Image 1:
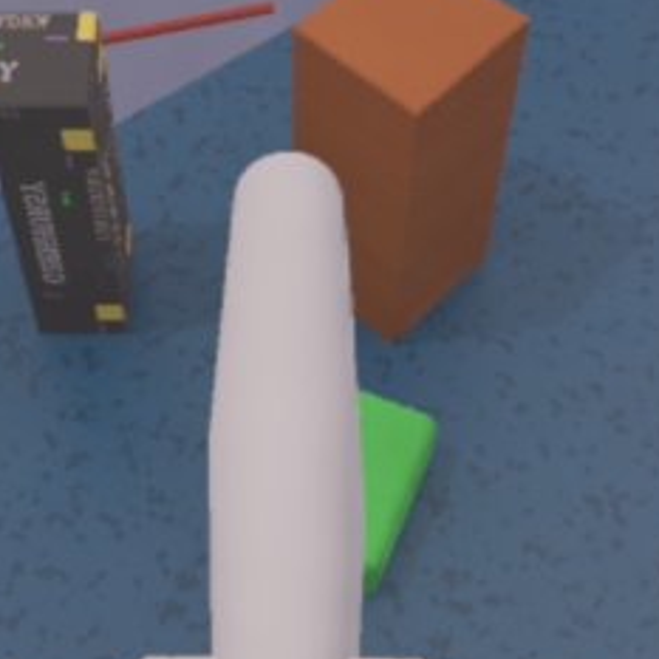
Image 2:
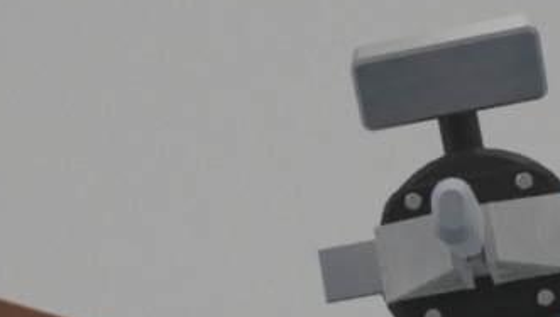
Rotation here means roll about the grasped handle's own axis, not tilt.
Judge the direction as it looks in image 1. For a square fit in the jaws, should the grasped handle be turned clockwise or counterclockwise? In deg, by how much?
7 deg clockwise

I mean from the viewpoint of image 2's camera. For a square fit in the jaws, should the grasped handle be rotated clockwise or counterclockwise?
counterclockwise

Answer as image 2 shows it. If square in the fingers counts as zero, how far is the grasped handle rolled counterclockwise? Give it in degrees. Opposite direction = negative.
-7

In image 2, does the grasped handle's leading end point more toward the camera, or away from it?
toward
